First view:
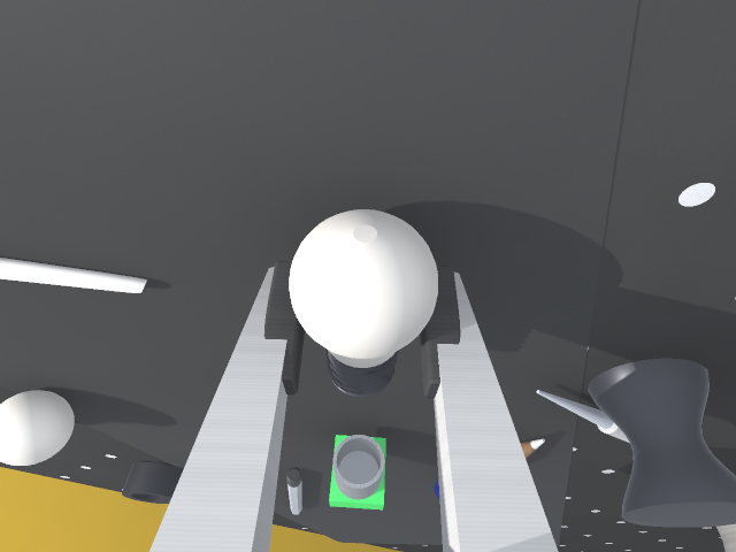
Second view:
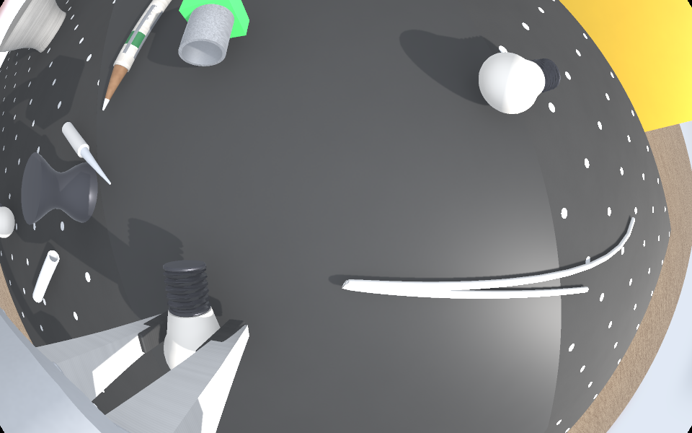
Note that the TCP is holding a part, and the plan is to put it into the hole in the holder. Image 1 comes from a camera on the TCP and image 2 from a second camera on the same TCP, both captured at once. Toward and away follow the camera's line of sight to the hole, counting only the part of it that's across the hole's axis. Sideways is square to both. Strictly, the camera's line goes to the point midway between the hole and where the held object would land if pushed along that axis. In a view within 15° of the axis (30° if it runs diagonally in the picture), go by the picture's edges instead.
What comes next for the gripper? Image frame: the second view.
It's lined up and straight, so push it straight in.
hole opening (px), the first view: (358, 460)
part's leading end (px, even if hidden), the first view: (361, 367)
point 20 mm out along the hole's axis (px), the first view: (359, 444)
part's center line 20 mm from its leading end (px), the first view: (362, 325)
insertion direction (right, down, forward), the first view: [-0.02, 0.62, 0.79]
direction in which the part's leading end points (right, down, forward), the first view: [-0.02, 0.61, 0.79]
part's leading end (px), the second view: (184, 263)
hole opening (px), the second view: (201, 53)
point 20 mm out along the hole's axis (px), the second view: (192, 96)
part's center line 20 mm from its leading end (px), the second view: (191, 316)
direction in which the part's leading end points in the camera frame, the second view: [-0.01, -1.00, -0.01]
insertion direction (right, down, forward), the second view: [-0.01, -1.00, -0.01]
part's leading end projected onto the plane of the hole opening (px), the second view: (201, 53)
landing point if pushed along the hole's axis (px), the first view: (359, 460)
